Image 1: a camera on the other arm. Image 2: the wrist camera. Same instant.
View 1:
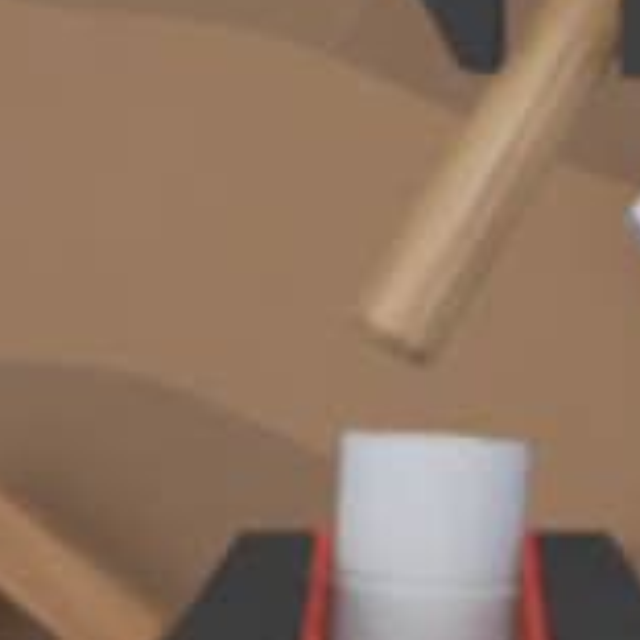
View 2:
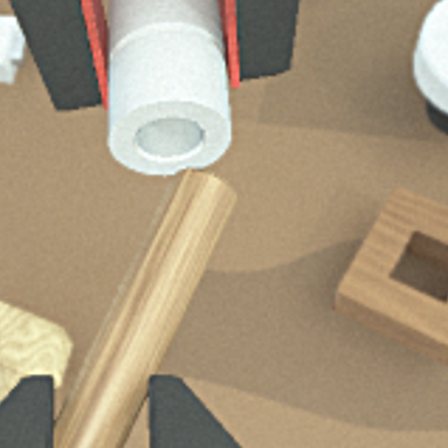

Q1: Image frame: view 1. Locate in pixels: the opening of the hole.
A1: (435, 439)
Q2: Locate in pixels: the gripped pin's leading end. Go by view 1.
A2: (387, 347)
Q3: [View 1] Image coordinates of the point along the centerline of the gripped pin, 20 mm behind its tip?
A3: (504, 152)
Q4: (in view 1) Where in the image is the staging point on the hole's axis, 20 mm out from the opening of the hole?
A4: (449, 208)
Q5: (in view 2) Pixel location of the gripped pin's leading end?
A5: (208, 182)
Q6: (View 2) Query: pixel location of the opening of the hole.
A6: (169, 140)
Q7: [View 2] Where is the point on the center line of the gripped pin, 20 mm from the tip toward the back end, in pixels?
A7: (140, 326)
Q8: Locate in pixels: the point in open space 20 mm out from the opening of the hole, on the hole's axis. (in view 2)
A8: (176, 280)
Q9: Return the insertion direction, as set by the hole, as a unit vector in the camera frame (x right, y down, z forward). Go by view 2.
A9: [0.00, -0.91, 0.41]
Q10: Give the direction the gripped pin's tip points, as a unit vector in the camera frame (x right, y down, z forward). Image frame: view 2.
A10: [0.43, -0.88, 0.20]
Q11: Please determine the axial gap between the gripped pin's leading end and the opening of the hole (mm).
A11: 7.5
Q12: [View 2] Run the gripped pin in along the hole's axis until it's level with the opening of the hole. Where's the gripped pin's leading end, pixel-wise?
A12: (204, 131)
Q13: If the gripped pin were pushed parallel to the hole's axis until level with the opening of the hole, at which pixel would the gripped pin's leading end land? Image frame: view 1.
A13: (381, 436)
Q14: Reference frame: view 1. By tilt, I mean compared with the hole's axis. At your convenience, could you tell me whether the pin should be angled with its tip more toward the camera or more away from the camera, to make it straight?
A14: Away
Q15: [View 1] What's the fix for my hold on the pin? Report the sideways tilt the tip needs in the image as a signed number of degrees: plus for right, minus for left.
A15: 27°
